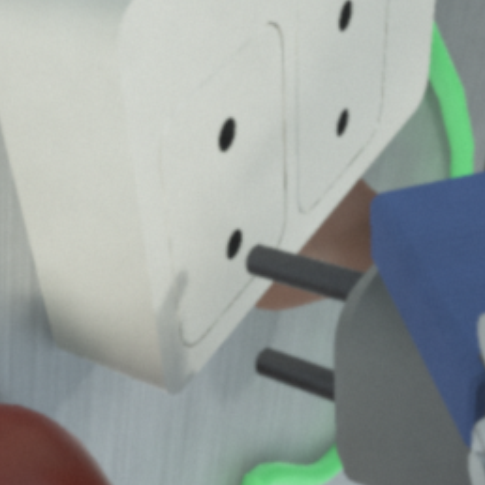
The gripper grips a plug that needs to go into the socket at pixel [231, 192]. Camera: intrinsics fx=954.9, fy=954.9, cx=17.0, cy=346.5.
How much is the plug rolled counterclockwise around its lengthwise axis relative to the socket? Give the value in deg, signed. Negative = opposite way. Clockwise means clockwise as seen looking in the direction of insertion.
-1

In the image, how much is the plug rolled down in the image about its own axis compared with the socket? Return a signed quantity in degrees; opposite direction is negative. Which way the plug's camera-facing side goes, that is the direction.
-1
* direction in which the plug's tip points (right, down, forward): [-0.73, -0.31, 0.61]
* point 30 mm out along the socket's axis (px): (442, 245)

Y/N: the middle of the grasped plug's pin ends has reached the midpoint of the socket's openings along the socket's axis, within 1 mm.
no
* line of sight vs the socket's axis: 64°

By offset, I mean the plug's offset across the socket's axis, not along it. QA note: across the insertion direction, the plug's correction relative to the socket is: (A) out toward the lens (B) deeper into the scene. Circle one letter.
A

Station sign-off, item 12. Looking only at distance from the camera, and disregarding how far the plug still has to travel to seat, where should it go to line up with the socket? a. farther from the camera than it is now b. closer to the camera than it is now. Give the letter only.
b

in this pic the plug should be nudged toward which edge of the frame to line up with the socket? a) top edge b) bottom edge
a

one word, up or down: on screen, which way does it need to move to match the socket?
up
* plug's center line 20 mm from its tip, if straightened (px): (394, 356)

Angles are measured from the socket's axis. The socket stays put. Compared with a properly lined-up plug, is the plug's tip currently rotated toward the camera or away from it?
The tip is rotated 3° away from the camera.
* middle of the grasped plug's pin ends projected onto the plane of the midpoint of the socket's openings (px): (203, 294)
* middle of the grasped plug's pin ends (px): (256, 311)
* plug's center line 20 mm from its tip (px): (392, 355)
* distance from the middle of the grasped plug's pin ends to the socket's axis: 15.3 mm
